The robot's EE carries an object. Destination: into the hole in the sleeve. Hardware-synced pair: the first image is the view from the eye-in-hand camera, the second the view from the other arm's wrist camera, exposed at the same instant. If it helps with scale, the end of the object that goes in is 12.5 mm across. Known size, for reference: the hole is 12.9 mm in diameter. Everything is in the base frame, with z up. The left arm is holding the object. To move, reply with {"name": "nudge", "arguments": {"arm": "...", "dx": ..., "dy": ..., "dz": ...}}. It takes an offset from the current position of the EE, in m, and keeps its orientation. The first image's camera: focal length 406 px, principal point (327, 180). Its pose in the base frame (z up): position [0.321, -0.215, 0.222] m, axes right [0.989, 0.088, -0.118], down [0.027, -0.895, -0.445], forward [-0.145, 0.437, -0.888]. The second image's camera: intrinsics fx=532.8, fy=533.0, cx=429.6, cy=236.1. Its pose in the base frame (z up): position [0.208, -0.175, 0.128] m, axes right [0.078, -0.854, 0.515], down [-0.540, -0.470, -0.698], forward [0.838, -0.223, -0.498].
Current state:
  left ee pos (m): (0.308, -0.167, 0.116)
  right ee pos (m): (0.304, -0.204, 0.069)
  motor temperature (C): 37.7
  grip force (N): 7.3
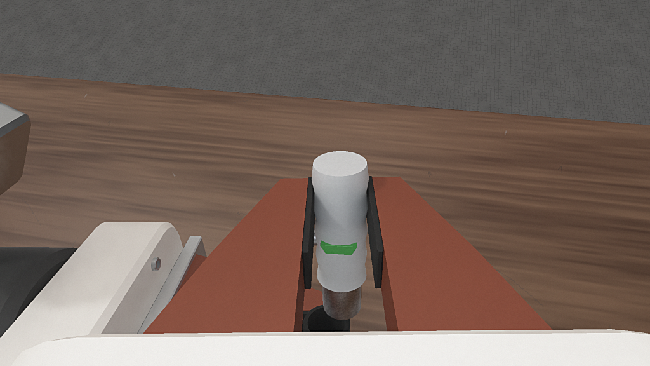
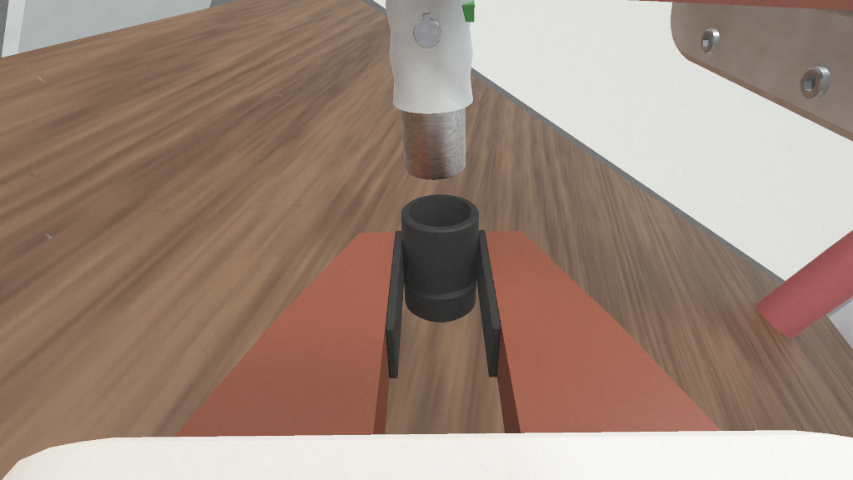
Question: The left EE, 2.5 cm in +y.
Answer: {"name": "nudge", "arguments": {"arm": "left", "dx": 0.000, "dy": 0.025, "dz": 0.000}}

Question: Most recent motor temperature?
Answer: 37.7 C

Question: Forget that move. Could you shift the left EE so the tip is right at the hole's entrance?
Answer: {"name": "nudge", "arguments": {"arm": "left", "dx": -0.005, "dy": -0.005, "dz": -0.005}}
